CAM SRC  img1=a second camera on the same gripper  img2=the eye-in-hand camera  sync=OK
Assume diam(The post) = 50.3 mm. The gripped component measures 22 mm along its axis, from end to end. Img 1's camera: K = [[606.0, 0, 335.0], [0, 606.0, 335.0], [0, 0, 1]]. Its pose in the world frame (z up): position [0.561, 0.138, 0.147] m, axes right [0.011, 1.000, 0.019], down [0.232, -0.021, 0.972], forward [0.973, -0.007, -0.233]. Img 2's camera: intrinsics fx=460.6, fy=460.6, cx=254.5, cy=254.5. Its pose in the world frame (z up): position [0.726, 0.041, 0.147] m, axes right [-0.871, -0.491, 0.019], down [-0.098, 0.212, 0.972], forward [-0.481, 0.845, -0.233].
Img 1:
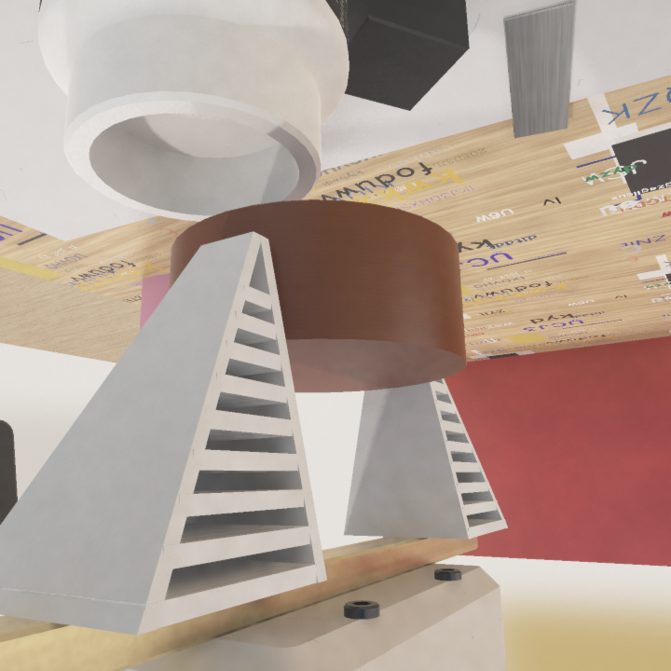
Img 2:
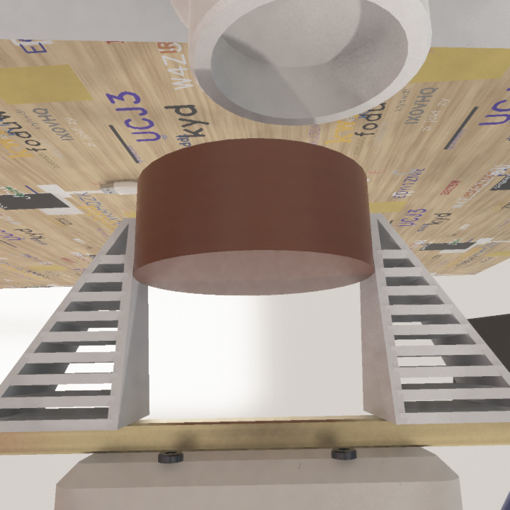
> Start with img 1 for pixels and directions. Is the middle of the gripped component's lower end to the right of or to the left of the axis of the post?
Right

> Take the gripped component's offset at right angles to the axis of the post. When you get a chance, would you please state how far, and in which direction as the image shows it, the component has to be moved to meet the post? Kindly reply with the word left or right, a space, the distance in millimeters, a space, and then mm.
left 23.6 mm
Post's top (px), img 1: (197, 172)
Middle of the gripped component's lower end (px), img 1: (315, 262)
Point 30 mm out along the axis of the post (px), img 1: (192, 315)
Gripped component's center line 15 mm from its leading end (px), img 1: (316, 336)
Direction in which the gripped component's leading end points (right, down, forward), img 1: [-0.02, -0.97, 0.23]
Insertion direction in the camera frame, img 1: [-0.02, -0.97, 0.23]
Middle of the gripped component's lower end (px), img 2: (252, 191)
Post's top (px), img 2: (307, 68)
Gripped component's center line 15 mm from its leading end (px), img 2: (253, 250)
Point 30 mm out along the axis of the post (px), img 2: (314, 201)
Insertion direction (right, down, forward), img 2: [-0.02, -0.97, 0.23]
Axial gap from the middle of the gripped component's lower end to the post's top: 19.6 mm
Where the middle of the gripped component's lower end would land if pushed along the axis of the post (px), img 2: (251, 119)
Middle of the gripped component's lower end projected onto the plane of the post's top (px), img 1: (314, 171)
